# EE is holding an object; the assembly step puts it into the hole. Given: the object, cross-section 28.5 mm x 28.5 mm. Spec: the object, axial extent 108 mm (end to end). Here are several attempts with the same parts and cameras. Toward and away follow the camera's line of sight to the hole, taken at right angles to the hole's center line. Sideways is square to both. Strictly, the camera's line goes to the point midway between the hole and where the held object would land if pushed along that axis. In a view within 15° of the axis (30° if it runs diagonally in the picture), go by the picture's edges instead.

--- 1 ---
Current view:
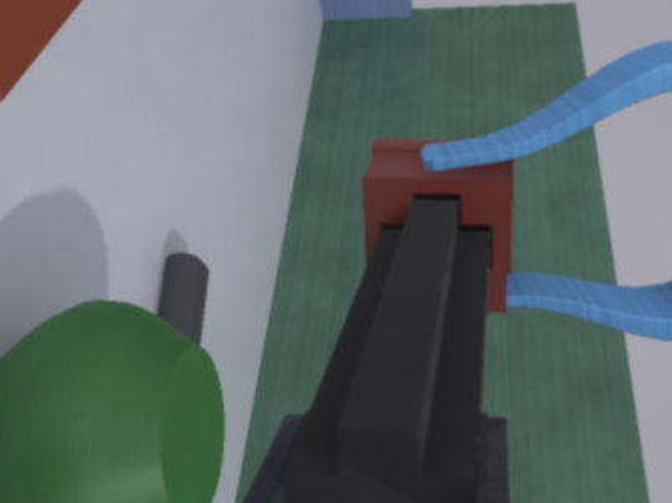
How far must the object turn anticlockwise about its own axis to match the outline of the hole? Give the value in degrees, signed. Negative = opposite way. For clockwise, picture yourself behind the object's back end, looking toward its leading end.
0
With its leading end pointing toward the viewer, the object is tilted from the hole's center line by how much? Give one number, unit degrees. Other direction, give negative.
0
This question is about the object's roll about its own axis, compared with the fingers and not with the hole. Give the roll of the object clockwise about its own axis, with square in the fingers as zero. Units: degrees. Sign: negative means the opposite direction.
0
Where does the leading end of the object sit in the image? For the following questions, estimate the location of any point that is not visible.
(435, 251)
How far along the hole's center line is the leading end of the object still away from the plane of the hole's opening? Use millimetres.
2.8 mm

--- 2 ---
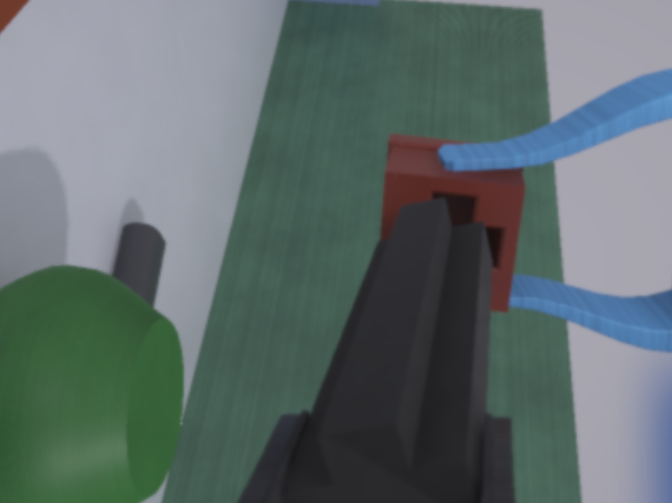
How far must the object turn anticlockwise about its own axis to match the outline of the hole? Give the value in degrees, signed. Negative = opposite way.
-19
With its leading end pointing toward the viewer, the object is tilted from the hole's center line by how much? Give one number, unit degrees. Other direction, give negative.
0
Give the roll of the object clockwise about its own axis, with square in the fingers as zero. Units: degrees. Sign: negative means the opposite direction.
-12
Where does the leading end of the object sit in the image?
(435, 251)
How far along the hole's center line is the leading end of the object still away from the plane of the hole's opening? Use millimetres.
11.9 mm

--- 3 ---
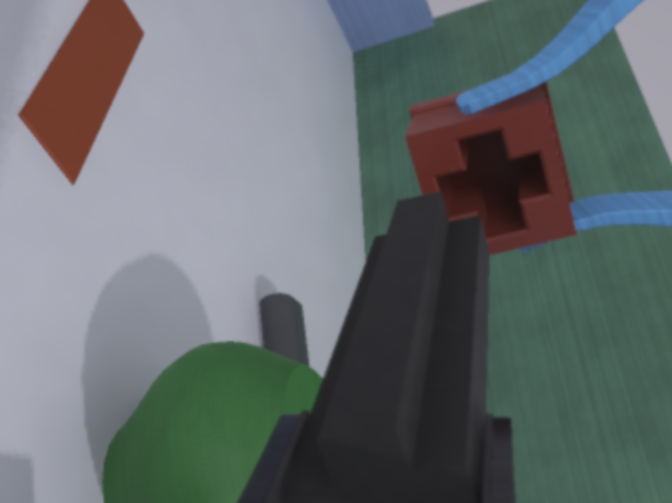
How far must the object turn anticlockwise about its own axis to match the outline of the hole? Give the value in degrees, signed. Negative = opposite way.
+2
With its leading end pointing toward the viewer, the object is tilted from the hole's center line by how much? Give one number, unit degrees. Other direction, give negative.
+1
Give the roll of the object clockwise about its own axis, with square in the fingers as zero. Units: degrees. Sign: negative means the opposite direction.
-13
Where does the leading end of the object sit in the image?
(432, 245)
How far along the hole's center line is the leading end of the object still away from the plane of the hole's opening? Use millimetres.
10.8 mm

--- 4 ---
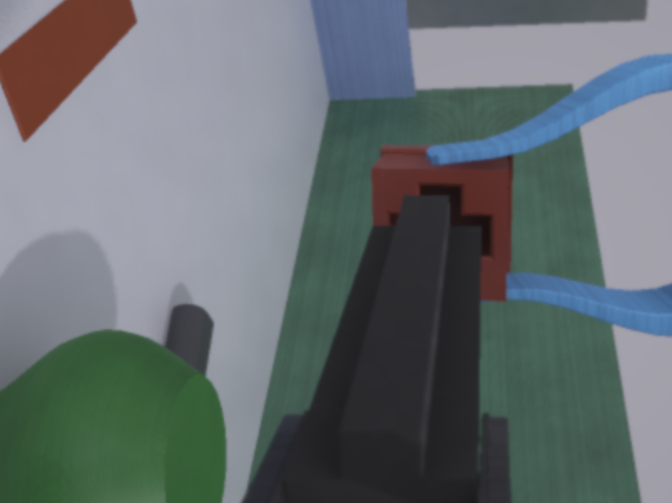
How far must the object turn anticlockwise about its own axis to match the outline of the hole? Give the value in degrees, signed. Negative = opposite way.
0
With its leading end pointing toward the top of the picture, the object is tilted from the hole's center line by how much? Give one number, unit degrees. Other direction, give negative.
+7
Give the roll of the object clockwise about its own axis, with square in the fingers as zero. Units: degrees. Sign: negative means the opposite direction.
0
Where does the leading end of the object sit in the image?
(427, 246)
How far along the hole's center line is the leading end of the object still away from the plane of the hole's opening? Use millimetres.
Can't tell exactly from nearly end-on: probably 0 to 24 mm. A look from the side would settle it.

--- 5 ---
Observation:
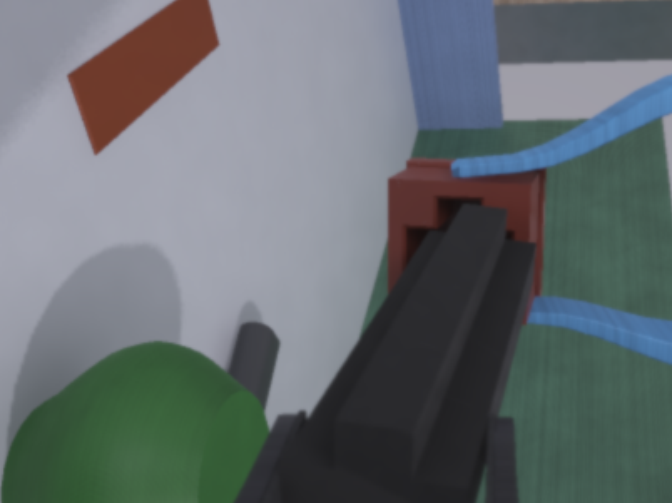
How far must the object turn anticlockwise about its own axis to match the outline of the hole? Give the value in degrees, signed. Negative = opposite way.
+4
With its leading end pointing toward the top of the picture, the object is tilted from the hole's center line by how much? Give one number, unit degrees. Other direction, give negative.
+8
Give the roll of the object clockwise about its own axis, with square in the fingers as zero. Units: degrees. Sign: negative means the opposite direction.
+4
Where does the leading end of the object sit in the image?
(481, 257)
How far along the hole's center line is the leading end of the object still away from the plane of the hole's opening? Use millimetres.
2.1 mm

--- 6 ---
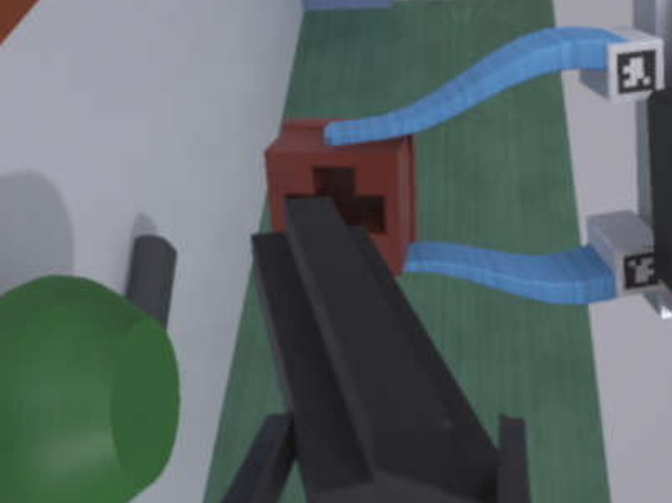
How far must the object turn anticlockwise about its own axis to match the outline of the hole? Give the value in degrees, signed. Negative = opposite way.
+1
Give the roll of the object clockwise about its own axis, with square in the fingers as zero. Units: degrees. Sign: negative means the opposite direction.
+2
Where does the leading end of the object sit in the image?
(309, 250)
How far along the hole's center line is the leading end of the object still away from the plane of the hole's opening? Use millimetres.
33.0 mm

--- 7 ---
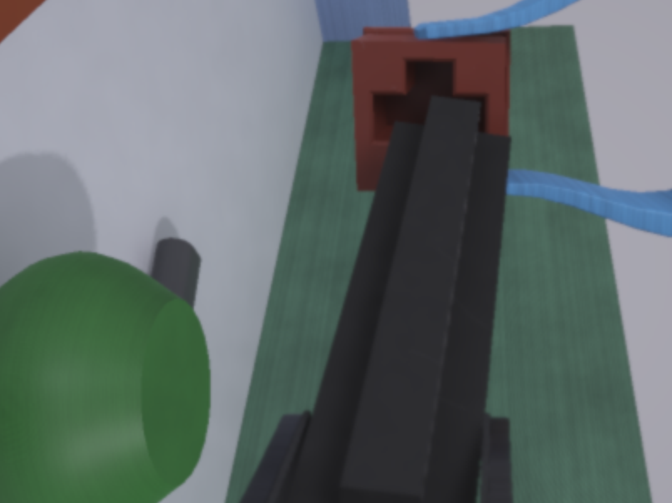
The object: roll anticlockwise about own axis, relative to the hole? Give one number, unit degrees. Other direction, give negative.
-6
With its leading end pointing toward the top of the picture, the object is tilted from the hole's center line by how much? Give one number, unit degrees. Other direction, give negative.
+23
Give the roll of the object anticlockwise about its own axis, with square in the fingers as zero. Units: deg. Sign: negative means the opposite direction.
-6
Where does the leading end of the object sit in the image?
(451, 148)
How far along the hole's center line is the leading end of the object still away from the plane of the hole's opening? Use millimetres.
Can't tell exactly from nearly end-on: probably 0 to 16 mm. A look from the side would settle it.

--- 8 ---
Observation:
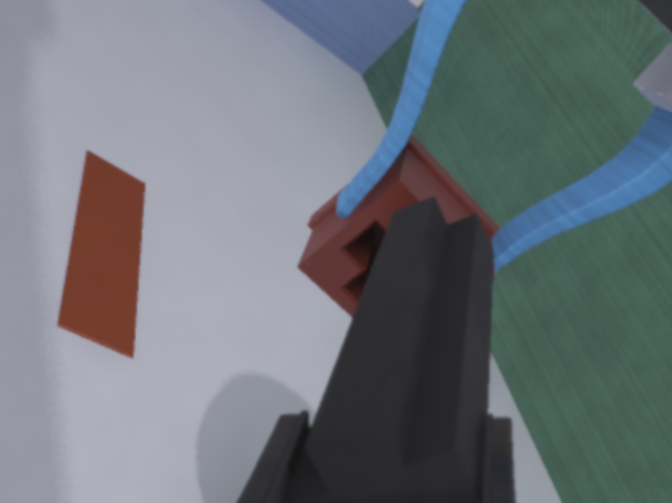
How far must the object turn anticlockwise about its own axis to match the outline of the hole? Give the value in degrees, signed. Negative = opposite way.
+19
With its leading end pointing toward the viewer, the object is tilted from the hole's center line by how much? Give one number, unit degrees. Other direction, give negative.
-4
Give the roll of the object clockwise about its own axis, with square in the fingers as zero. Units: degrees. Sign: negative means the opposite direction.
-23
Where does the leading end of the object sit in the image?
(435, 251)
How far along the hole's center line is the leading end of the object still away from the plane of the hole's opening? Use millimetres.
4.7 mm
